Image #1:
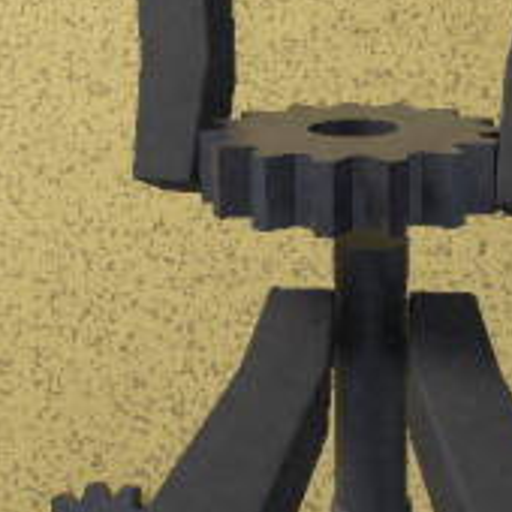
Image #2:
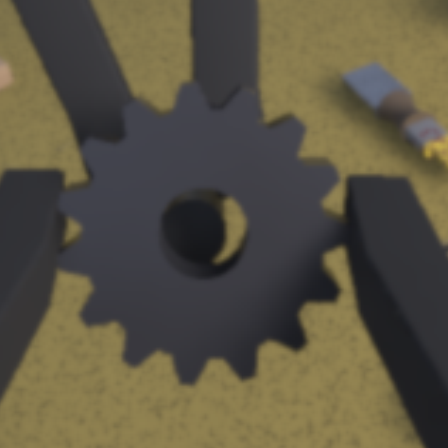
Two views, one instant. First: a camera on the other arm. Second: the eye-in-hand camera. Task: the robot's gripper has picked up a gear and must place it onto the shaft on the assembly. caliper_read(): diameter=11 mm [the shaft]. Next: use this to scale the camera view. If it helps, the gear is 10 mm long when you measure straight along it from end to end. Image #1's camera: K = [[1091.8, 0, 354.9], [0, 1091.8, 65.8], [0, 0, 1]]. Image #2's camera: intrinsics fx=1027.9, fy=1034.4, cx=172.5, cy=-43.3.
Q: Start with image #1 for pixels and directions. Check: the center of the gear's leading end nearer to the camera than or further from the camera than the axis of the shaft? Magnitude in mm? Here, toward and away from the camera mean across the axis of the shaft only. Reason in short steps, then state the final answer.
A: Leading end at (353, 194), shaft at (371, 238)
Gap along the axis ≈ 7.3 mm
Pushed straight on, it lands at (354, 244)
Its miss has a component of 5.9 px nearer to the camera
Scale that way ≈ 2.04 px/mm
Offset = 5.9 / 2.04 = 2.9 mm
=> Nearer, 2.9 mm
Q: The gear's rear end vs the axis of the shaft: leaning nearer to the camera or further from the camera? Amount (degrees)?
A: 0°
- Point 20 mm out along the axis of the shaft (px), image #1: (370, 102)
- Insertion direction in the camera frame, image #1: [0.00, 0.99, 0.14]
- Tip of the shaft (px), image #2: (193, 234)
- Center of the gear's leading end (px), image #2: (203, 220)
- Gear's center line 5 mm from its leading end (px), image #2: (202, 227)
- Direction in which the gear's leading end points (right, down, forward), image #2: [0.03, 0.07, 1.00]
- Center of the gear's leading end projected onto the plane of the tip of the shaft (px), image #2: (203, 212)
